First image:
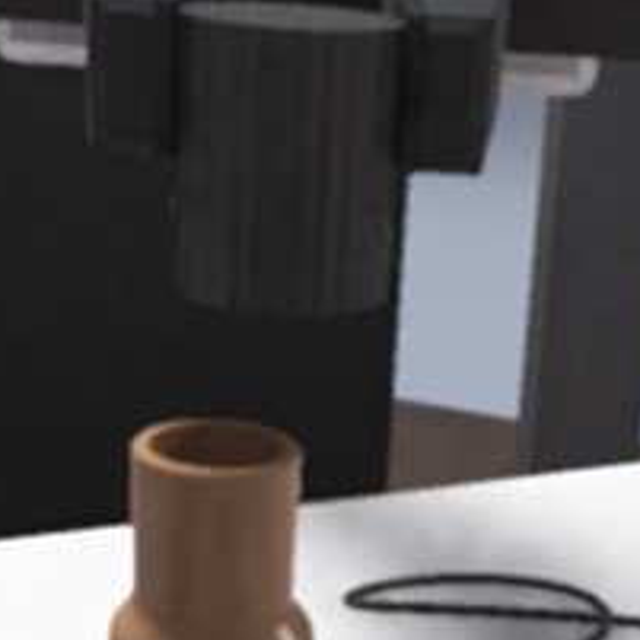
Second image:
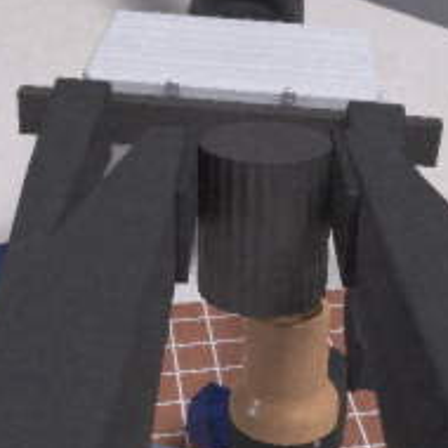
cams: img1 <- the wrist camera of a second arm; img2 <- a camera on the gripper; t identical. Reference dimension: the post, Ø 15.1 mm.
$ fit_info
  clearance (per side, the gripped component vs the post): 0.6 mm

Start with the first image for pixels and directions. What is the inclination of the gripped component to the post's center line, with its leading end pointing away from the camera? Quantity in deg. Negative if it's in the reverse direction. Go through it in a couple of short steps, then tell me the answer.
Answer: If it were straight, the gripped component would be seen about 76° from end-on
It's seen about 76° from end-on
Its tail end leans 76 - 76 = 0°
Answer: 0
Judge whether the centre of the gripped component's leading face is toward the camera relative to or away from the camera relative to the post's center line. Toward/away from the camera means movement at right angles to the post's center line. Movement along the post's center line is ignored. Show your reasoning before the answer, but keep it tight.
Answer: The first image: leading end at (280, 288), post at (216, 445)
The second image: leading end at (261, 287), post at (287, 305)
Let g be the gap along the axis, d the offset away from the first image's camera, and s the offset to the right in the first image
s ≈ 5.3 mm
In the first image it looks 15.0 mm out along the axis: 0.94 g + 0.33 d - 0.01 s = 15.0
In the second image it looks 2.6 mm out along the axis: 0.88 g - 0.47 d - 0.04 s = 2.6
Solving: g = 10.9 mm, d = 14.5 mm
Answer: Away
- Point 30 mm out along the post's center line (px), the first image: (226, 95)
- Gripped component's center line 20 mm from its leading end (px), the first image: (290, 64)
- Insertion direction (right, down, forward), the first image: [-0.06, 0.89, 0.46]
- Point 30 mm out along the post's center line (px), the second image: (294, 142)
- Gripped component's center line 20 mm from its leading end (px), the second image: (265, 167)
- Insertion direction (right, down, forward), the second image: [-0.02, 0.95, 0.31]
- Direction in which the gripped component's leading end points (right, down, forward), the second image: [-0.02, 0.95, 0.31]
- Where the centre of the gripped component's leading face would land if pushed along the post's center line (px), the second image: (260, 348)
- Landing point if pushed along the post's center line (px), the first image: (275, 398)
